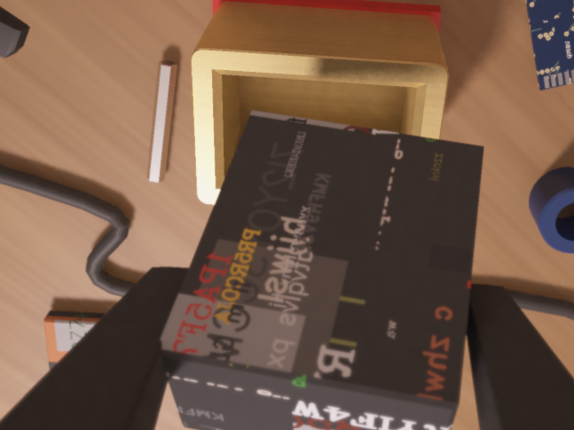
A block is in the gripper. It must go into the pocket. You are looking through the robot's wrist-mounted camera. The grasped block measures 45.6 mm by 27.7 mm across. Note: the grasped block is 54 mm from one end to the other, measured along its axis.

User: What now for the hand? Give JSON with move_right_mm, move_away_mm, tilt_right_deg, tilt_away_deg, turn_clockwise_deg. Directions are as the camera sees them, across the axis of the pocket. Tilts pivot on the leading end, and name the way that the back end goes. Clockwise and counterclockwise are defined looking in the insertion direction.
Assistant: {"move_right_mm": -11.0, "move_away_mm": 7.4, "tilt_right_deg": 9, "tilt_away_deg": -19, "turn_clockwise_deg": 0}
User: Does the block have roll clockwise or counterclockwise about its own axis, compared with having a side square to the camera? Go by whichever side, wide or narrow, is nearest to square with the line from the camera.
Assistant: counterclockwise
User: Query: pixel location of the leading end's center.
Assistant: (364, 172)
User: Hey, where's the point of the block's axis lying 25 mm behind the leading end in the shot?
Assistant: (340, 270)
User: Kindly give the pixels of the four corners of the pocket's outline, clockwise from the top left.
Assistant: (220, 77), (417, 90), (405, 193), (223, 182)
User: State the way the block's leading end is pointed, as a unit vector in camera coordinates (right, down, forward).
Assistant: [0.17, -0.74, 0.65]
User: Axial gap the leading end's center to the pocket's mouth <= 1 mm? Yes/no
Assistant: no
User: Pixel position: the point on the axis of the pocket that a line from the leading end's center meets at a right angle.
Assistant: (310, 199)
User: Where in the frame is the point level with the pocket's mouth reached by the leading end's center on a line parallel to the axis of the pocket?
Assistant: (363, 113)
